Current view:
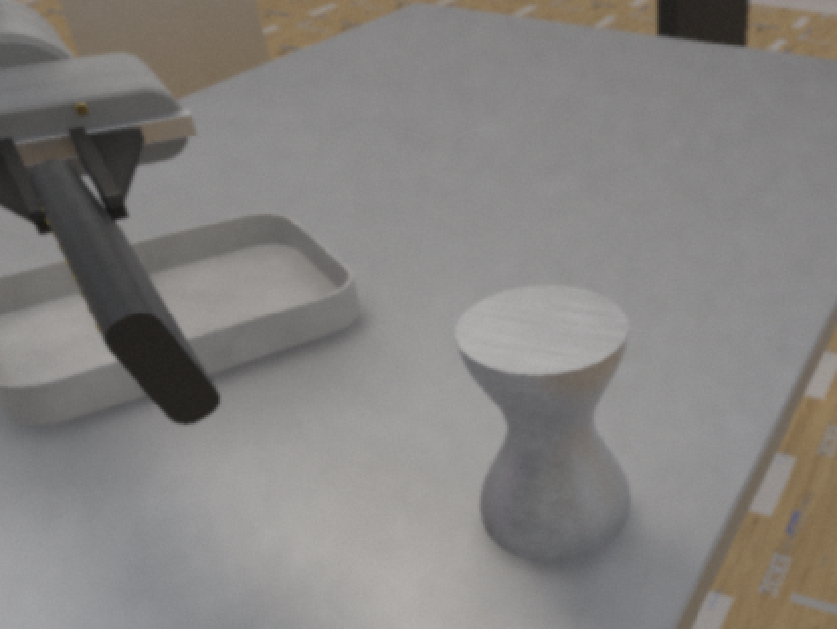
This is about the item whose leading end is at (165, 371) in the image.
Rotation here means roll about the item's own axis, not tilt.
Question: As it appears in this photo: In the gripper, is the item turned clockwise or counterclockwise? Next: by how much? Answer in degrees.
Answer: 17° counterclockwise
